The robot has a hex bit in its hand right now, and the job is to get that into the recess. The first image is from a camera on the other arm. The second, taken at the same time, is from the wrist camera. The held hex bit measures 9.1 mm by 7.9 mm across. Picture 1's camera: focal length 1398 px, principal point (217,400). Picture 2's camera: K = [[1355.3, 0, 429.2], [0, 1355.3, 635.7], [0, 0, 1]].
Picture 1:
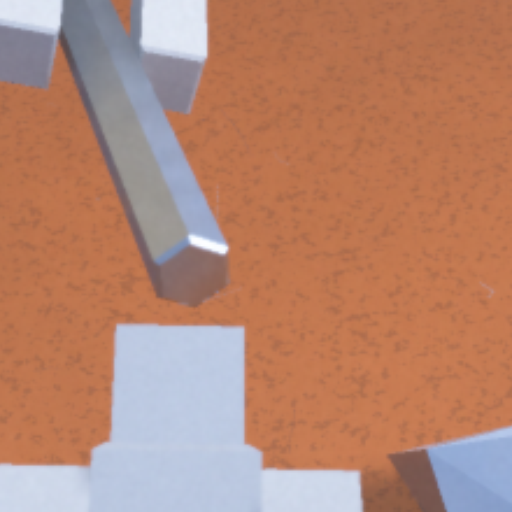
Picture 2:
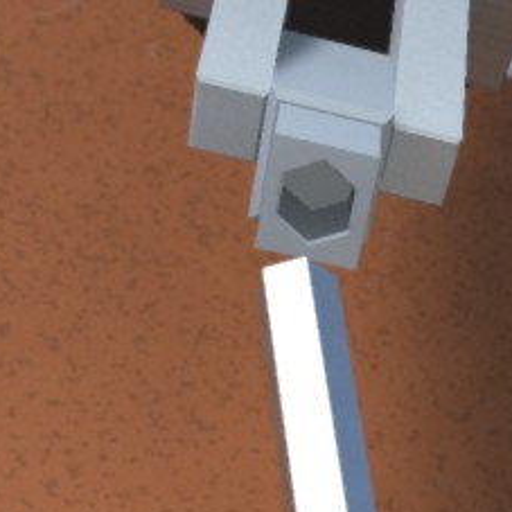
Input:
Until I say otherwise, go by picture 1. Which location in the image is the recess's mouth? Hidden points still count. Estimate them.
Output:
(180,356)
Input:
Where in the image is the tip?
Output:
(193,275)
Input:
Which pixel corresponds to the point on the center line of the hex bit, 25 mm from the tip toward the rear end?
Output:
(144,160)
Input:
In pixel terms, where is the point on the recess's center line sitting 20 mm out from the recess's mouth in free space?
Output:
(185,181)
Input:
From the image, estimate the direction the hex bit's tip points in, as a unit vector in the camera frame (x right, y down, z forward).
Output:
[0.24, 0.61, -0.76]
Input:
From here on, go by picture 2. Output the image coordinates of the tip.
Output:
(295,281)
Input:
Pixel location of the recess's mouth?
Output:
(316,203)
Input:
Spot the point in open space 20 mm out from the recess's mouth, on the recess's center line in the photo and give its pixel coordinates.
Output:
(310,269)
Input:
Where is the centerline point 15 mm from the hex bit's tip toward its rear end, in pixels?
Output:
(312,397)
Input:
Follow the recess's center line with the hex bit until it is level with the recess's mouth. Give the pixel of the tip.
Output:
(299,243)
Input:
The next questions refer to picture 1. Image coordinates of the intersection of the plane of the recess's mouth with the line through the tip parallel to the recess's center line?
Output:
(191,378)
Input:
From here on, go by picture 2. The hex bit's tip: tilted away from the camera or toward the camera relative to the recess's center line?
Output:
toward
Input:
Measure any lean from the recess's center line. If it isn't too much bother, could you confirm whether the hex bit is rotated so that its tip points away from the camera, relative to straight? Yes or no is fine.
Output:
No
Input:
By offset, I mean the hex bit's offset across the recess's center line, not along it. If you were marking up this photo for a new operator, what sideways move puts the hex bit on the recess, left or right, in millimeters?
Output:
Right, 1.4 mm
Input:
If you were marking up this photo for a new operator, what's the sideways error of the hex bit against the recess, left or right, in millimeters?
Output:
Left, 1.4 mm
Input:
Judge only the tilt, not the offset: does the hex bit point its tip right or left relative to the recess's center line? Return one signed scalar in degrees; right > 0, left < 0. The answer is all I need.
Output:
-12
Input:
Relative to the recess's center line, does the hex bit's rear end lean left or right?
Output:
right
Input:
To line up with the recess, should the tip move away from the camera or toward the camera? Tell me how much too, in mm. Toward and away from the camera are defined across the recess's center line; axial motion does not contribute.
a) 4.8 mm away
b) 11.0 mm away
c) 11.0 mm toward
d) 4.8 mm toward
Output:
d
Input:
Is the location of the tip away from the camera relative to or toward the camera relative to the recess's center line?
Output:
away
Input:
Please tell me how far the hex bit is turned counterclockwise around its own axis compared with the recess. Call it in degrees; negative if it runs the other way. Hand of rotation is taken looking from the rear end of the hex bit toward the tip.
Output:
-1
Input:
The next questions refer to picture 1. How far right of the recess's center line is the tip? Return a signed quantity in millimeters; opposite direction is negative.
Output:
1.1
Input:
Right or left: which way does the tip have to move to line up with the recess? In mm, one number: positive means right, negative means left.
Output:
-1.1
